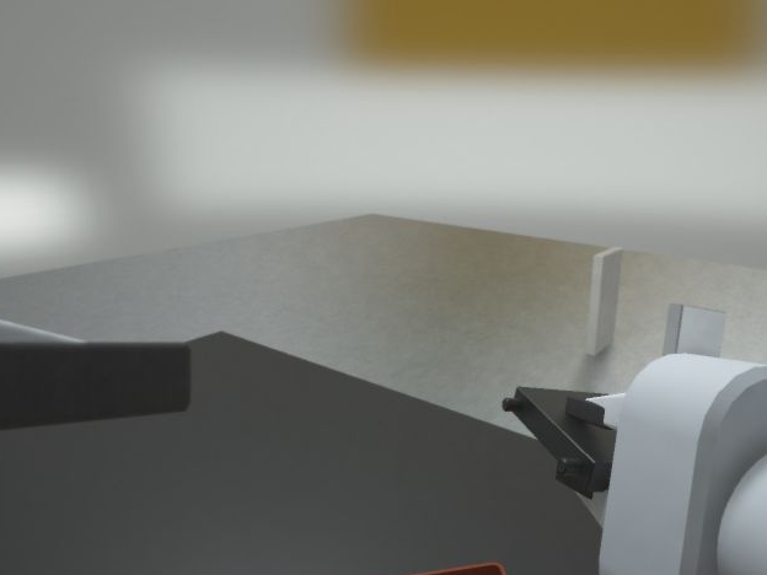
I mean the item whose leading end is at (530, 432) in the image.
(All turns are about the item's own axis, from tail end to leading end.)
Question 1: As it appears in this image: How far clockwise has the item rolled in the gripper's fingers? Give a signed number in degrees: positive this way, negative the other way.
15
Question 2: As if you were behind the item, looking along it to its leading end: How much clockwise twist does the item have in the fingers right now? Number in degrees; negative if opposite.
-15
